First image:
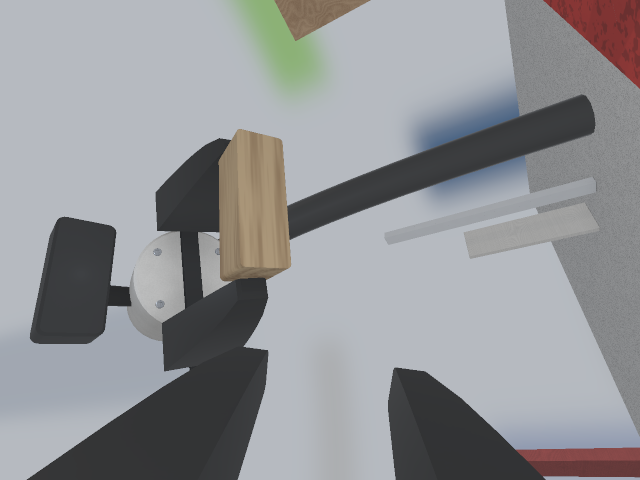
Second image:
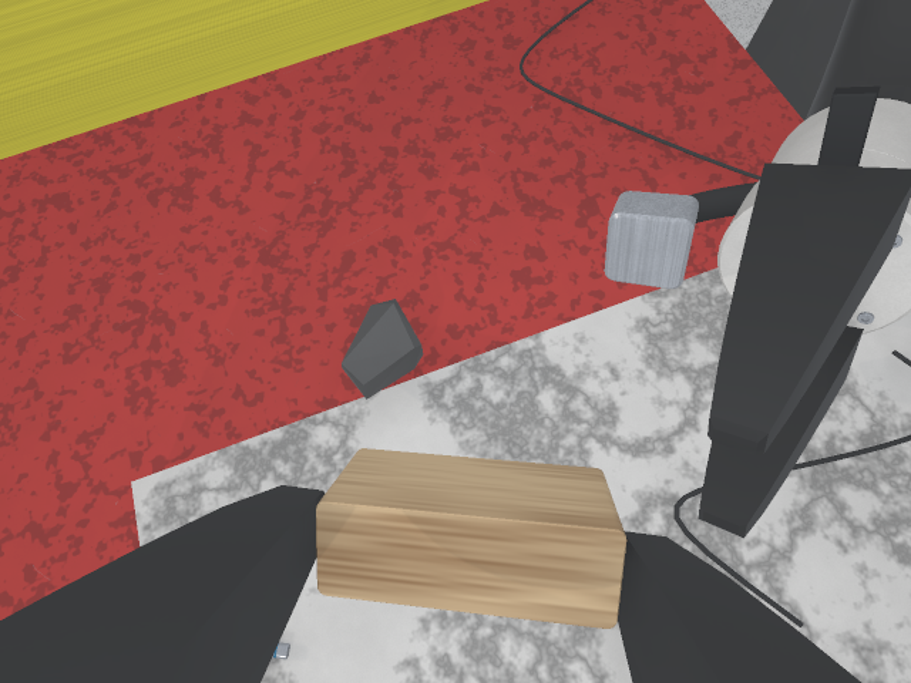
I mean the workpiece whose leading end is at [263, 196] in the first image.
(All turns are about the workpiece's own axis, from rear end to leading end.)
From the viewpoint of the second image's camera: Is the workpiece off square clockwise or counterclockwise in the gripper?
counterclockwise
